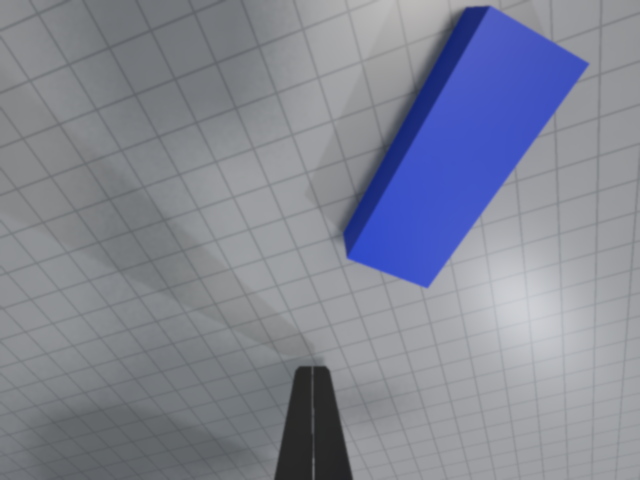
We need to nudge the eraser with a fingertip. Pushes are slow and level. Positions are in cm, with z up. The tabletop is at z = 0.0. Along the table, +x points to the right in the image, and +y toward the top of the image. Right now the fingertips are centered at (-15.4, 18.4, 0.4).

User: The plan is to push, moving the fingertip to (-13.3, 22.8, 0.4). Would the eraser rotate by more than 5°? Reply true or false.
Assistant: false

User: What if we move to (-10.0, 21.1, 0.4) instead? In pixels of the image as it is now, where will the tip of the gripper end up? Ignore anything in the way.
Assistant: (508, 299)

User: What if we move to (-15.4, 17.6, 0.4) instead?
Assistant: (312, 389)

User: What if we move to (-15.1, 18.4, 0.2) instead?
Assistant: (319, 364)
